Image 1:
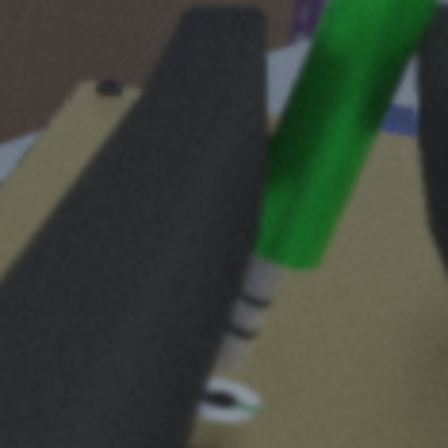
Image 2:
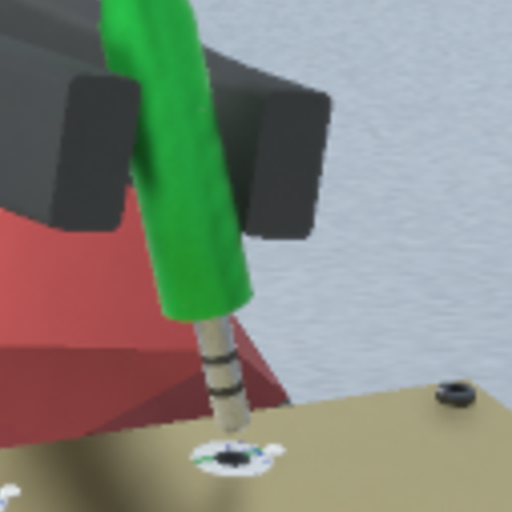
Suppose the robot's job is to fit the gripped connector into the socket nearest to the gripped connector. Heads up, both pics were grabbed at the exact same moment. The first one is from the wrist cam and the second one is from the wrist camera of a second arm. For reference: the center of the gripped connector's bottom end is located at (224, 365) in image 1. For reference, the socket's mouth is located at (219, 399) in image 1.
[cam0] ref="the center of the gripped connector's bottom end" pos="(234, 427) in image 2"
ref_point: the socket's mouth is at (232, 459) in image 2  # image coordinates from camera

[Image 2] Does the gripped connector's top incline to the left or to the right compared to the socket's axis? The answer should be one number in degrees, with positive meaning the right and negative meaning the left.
-15
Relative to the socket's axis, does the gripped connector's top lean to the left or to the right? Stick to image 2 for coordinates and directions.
Left
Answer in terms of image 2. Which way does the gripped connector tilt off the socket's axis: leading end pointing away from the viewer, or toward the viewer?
Away
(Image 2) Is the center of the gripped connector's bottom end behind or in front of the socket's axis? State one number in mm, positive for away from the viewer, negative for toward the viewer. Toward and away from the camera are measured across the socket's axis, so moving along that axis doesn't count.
0.0
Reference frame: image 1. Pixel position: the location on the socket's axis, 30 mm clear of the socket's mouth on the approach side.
(265, 96)
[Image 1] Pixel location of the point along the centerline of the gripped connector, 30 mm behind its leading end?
(342, 92)
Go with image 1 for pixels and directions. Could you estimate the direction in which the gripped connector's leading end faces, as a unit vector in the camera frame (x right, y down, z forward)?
[-0.37, 0.90, 0.22]
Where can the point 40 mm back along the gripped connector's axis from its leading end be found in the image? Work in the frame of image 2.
(154, 55)
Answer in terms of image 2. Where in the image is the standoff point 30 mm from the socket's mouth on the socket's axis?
(254, 178)
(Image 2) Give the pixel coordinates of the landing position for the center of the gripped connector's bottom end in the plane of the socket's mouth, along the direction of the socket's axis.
(232, 458)
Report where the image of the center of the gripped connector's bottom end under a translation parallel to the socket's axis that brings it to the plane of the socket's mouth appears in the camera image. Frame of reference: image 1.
(219, 399)
